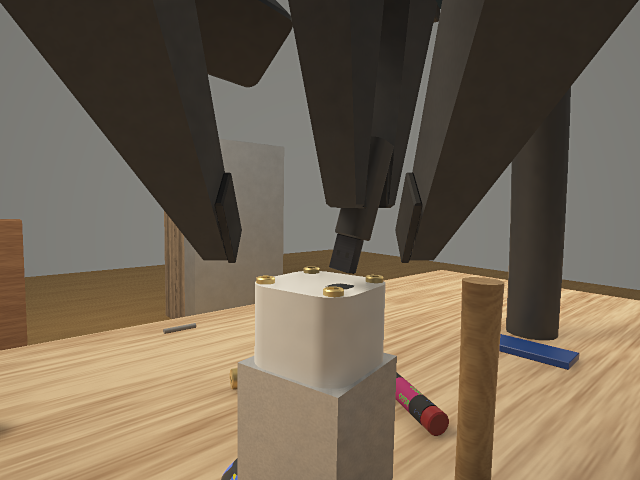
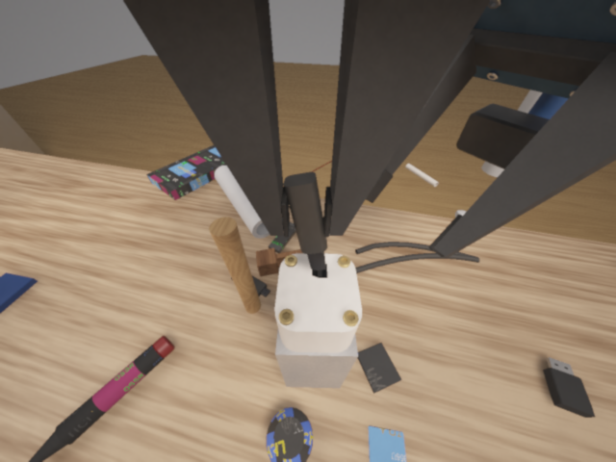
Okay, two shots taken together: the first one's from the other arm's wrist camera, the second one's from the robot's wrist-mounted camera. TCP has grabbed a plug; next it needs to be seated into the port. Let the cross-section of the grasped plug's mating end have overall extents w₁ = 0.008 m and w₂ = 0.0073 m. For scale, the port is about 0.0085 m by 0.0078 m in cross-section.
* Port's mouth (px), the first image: (341, 286)
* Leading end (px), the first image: (343, 270)
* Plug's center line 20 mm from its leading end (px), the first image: (358, 214)
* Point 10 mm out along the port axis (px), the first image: (342, 257)
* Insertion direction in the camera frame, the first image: [-0.02, 1.00, 0.08]
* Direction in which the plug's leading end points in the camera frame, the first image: [-0.24, 0.97, 0.02]
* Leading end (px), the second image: (318, 264)
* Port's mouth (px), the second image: (319, 270)
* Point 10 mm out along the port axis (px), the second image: (320, 258)
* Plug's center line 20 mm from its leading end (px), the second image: (311, 232)
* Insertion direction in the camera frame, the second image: [0.00, 0.71, 0.71]
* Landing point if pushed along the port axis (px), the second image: (317, 270)
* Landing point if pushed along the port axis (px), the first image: (343, 285)
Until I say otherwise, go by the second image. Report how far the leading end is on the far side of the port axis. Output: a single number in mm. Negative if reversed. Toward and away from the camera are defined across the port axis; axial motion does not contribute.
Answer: 0
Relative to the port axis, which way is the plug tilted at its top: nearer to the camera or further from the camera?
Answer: Further
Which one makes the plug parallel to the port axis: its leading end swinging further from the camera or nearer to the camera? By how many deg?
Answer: 8° further
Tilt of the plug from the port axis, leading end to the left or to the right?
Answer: Right
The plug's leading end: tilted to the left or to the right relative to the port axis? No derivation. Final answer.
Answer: Right
